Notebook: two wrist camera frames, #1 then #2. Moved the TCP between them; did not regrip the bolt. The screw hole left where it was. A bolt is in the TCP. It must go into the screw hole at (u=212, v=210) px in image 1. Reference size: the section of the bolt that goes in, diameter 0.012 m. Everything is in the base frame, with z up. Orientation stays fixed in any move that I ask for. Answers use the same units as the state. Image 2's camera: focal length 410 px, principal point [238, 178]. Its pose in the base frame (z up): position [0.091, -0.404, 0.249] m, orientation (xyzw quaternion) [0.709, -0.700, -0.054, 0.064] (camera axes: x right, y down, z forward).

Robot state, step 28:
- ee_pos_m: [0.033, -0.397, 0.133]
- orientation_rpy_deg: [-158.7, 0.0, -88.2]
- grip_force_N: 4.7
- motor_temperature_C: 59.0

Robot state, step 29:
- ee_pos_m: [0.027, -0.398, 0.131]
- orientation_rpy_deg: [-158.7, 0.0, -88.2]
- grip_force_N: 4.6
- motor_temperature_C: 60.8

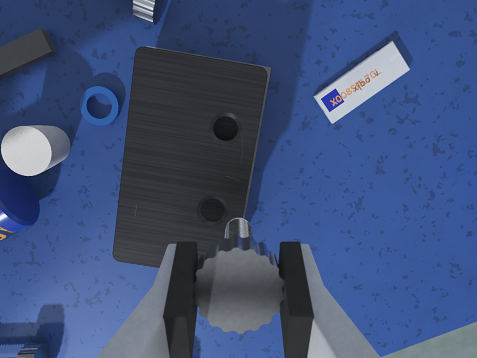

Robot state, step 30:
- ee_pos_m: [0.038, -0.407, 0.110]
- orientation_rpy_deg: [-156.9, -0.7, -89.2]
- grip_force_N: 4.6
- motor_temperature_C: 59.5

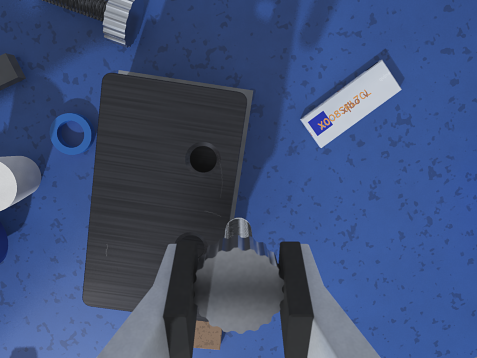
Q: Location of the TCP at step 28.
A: [0.033, -0.397, 0.133]
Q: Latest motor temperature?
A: 59.5 C
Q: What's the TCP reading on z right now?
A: 0.110 m
